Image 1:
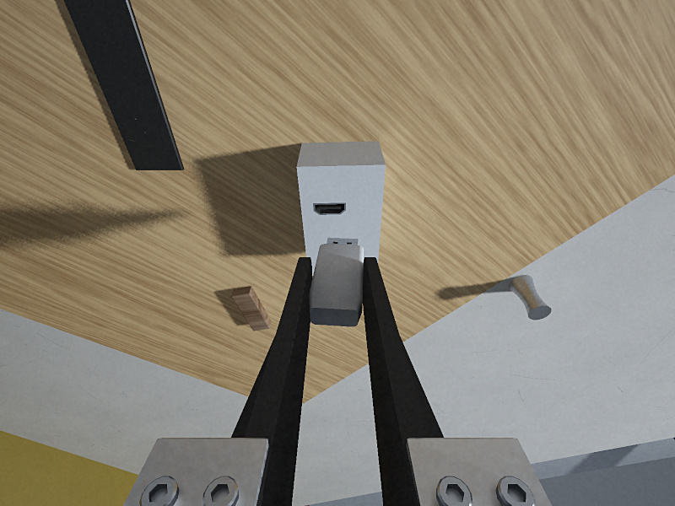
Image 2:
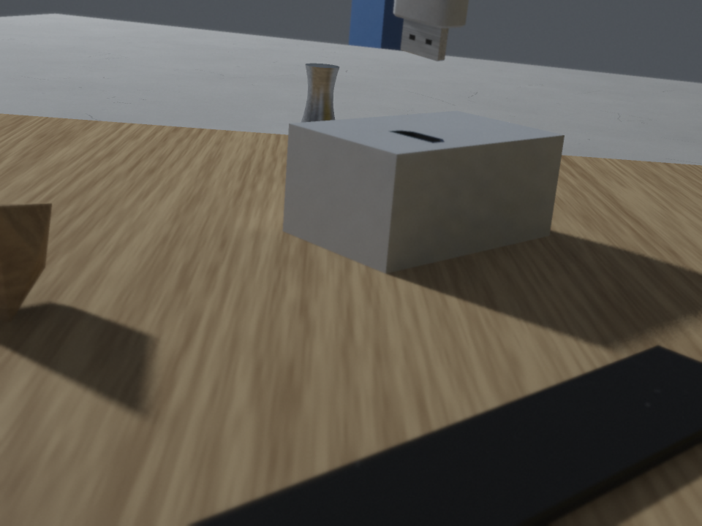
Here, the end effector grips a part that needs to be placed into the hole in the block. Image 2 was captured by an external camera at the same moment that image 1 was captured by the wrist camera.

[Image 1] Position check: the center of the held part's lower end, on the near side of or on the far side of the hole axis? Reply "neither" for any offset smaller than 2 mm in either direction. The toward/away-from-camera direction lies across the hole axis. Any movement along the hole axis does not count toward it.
far side

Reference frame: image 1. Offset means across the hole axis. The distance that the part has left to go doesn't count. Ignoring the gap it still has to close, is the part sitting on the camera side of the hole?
No

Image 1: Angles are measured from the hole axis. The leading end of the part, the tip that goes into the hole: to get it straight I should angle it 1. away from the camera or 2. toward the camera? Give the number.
2

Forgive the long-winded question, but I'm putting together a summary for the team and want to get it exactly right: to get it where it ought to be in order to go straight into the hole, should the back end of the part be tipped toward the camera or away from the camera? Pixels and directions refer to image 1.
Away

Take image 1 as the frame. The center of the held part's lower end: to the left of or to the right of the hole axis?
right

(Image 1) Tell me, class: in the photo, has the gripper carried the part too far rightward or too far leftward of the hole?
It has carried it too far rightward.
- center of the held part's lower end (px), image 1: (342, 241)
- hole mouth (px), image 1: (329, 208)
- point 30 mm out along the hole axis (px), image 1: (328, 245)
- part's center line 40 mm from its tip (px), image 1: (335, 302)
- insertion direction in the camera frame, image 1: [0.00, -0.63, 0.77]
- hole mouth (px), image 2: (419, 136)
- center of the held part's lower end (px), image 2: (424, 55)
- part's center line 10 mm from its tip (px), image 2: (429, 17)
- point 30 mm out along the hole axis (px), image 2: (431, 19)
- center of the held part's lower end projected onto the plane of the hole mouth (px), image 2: (416, 130)
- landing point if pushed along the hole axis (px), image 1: (342, 218)

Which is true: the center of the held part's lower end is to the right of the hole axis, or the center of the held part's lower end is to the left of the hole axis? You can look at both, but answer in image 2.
left
